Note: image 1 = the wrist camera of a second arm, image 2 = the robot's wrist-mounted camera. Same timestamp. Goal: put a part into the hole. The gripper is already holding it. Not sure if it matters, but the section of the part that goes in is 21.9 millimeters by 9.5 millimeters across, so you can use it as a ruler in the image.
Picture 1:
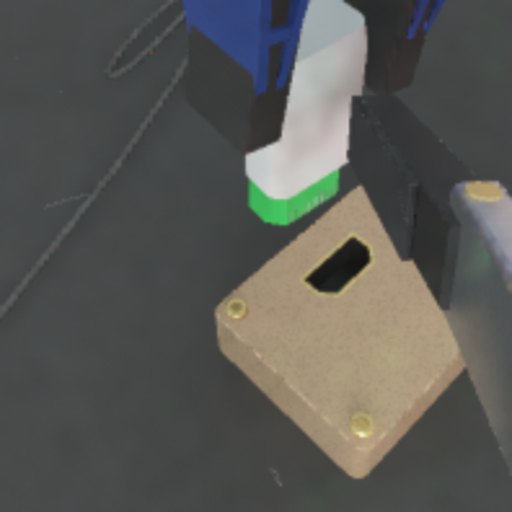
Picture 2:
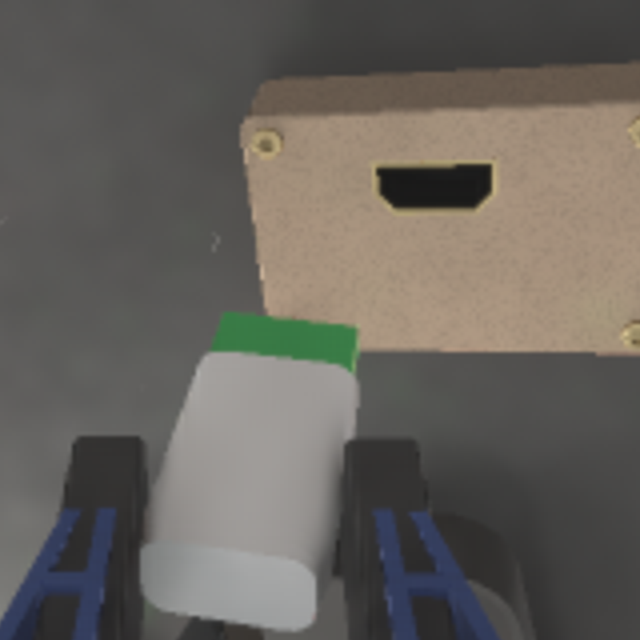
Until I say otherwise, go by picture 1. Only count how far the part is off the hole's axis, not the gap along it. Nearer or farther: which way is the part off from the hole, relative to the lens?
Nearer
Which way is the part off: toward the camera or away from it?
Toward the camera, 16.7 mm.
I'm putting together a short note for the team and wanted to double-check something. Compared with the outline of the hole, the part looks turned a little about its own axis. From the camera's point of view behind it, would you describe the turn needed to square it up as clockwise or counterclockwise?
Counterclockwise
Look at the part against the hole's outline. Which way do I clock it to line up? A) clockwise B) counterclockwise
B
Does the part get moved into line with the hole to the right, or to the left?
right
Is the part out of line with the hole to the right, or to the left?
left
